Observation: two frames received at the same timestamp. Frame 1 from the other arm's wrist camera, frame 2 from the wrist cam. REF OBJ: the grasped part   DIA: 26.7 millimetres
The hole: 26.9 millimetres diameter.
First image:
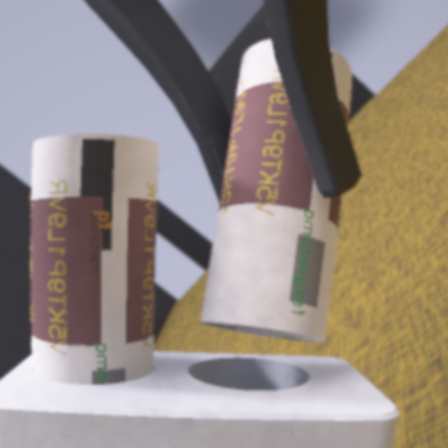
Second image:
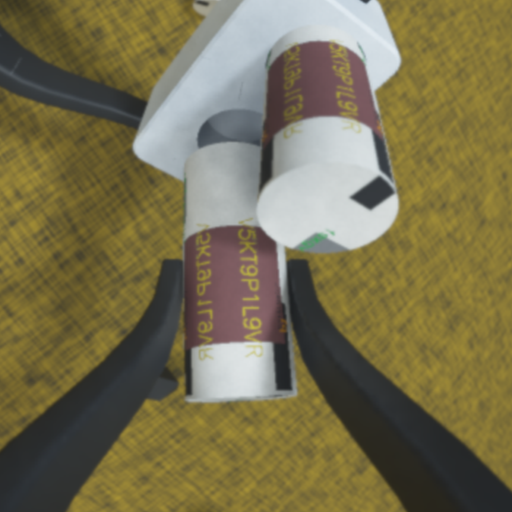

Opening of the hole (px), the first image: (249, 372)
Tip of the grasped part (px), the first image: (262, 332)
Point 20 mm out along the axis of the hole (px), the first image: (254, 281)
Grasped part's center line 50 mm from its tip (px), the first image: (291, 119)
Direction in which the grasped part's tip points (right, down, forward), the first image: [-0.16, 0.99, -0.03]
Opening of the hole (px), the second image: (241, 144)
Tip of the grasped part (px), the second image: (230, 167)
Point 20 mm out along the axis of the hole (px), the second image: (235, 193)
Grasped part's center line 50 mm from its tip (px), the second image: (238, 342)
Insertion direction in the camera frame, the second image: [0.07, -0.71, 0.71]
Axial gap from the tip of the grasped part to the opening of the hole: 9.3 mm
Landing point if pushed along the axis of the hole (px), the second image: (232, 145)
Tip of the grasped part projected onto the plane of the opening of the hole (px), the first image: (260, 374)
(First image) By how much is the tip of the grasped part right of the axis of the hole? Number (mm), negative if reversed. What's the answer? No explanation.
2.4
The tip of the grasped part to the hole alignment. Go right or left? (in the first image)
Left
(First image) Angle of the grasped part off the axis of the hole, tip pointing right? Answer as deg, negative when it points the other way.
-5
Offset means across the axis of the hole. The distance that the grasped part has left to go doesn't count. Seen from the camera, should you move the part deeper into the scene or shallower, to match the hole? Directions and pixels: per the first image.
Deeper
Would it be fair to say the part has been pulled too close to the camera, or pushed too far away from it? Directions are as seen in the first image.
pulled
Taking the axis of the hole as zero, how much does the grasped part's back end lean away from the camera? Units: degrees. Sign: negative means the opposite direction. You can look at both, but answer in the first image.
14
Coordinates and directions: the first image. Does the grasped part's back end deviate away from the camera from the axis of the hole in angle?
Yes
